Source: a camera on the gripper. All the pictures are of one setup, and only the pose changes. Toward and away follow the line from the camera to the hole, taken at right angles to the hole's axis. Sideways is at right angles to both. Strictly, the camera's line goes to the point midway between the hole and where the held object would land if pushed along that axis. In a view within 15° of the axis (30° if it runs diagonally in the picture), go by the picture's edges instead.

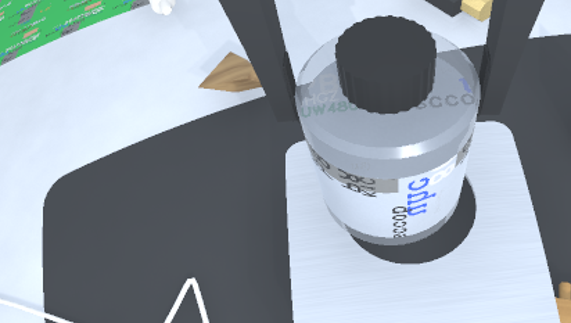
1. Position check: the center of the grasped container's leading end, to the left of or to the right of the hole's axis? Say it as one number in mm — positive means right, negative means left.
-6

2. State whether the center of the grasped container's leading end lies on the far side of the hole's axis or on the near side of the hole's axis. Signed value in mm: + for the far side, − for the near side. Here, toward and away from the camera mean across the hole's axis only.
+1

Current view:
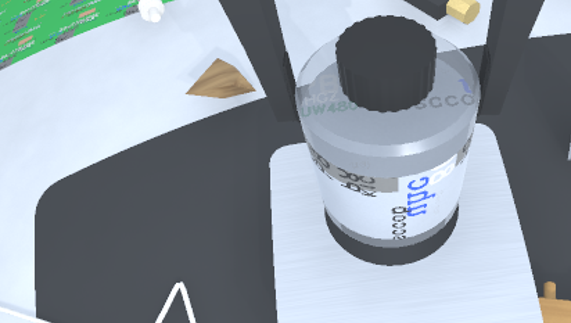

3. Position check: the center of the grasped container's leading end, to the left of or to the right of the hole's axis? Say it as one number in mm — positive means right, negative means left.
0

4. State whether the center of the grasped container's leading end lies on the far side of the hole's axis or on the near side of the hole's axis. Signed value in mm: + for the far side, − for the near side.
0

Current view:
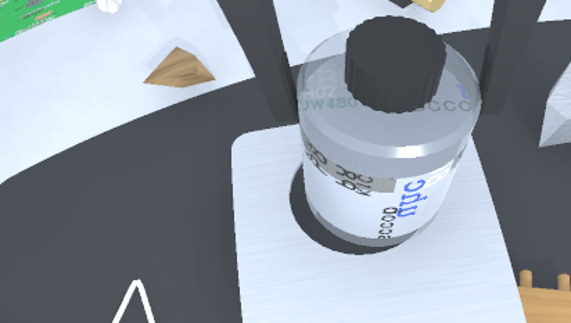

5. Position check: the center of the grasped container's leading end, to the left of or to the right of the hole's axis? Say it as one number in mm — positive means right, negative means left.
+5

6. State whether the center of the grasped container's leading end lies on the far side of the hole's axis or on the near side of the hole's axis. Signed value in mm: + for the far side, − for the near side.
+1

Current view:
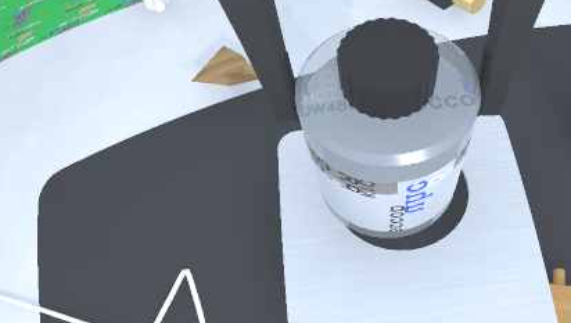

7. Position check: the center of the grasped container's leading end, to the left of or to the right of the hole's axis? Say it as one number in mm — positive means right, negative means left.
-5

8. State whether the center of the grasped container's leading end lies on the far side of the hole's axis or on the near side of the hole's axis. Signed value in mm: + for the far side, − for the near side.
0

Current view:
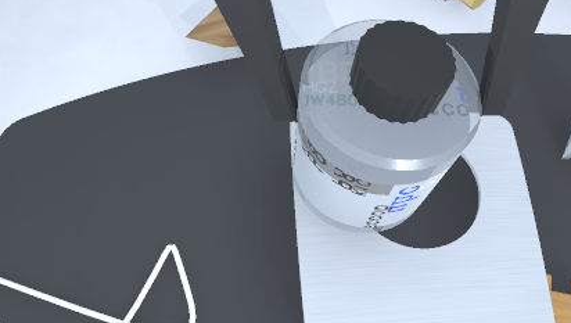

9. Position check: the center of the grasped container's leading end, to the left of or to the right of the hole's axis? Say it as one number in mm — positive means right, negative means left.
-21

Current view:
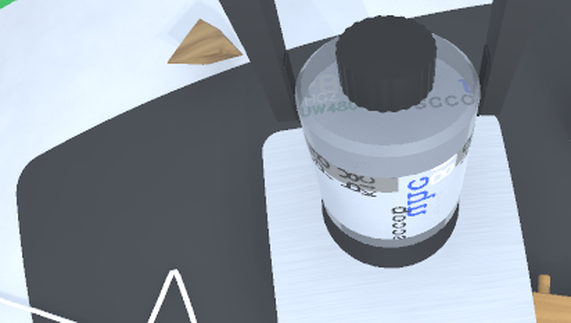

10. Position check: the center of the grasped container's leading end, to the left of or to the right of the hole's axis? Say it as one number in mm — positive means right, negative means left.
0

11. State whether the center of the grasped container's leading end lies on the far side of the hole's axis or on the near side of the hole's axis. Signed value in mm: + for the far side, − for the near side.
+3

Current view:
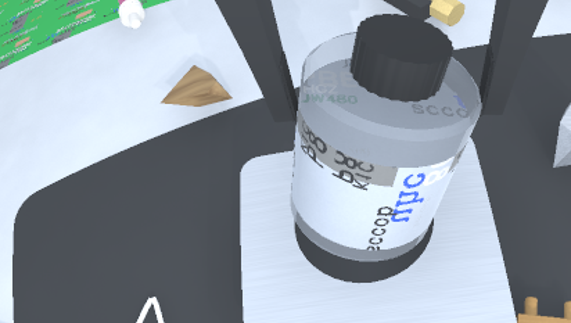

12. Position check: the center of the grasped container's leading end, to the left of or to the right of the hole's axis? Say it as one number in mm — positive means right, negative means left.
0

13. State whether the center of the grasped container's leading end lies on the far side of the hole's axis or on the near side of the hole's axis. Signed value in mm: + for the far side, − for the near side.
0

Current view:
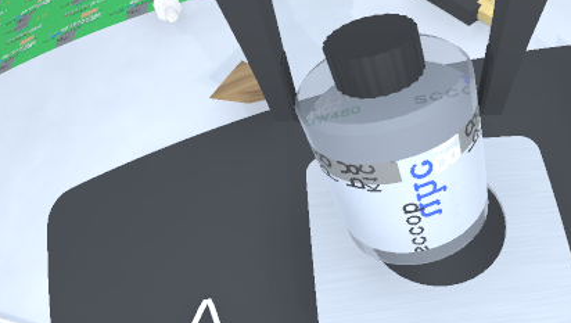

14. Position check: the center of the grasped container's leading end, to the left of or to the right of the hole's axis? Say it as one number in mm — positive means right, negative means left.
-7

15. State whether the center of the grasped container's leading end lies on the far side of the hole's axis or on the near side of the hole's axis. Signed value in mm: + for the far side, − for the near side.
-2
